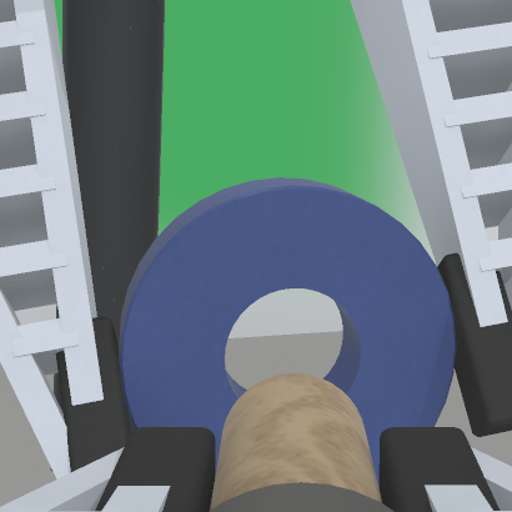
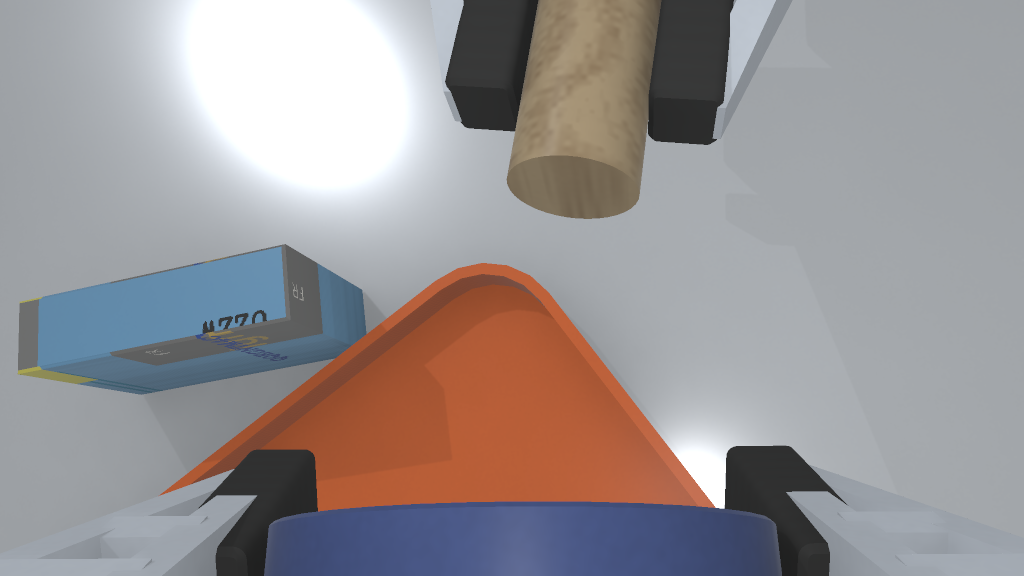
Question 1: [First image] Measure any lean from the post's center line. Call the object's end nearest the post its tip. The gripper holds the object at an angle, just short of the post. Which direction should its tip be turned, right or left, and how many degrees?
Left, 9.4 degrees
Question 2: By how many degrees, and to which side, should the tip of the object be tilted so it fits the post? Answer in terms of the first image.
9.4° to the left
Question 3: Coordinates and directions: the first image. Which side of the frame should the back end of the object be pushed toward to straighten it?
Right
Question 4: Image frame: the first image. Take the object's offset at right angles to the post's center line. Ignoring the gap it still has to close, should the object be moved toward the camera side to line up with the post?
Yes
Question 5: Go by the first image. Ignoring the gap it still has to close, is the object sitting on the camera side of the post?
No
